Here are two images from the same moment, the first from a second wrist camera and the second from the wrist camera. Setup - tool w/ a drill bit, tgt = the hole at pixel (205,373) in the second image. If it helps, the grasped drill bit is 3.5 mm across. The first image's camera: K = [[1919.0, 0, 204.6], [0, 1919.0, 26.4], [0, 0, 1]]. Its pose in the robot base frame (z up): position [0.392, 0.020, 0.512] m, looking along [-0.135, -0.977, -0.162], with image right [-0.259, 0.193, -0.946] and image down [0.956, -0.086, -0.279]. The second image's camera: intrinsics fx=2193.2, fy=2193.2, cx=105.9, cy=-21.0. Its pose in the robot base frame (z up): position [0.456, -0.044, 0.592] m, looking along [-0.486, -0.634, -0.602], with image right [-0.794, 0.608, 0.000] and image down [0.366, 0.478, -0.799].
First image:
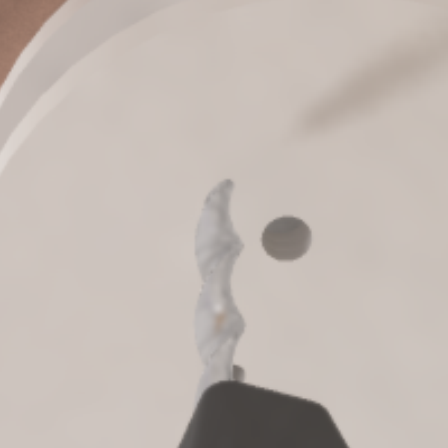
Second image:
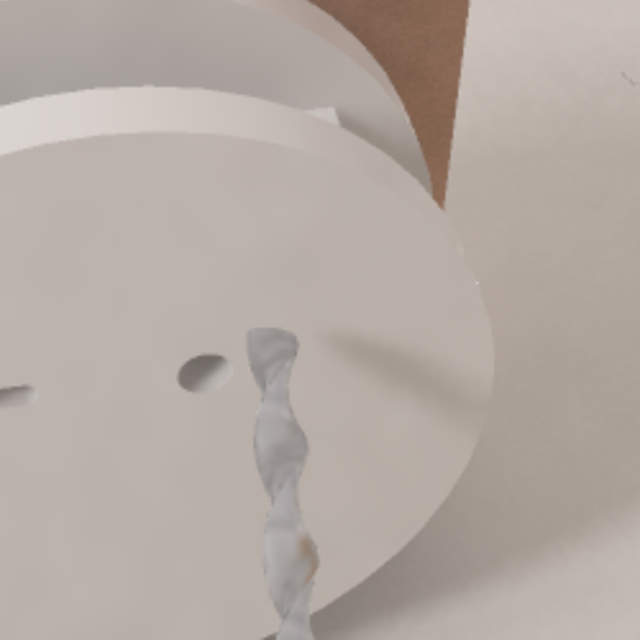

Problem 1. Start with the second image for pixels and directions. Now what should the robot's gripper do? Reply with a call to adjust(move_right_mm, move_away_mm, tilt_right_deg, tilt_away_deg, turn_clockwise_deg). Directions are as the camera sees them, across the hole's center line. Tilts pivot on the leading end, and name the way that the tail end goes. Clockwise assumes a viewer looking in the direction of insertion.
adjust(-5.1, 6.0, 9, 2, 0)
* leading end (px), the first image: x=218, y=196
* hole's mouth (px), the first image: x=286, y=238
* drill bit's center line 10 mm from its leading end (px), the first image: x=219, y=281
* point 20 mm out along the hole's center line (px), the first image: x=312, y=381
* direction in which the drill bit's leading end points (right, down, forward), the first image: [0.00, -0.51, 0.86]
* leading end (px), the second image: x=272, y=335
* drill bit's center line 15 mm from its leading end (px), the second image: x=287, y=514
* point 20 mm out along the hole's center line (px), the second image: x=267, y=607
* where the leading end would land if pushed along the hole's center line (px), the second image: x=260, y=296
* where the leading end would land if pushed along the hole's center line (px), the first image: x=216, y=173
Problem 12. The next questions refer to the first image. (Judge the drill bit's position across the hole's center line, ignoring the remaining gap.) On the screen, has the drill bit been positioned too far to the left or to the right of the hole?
It has been positioned too far to the left.
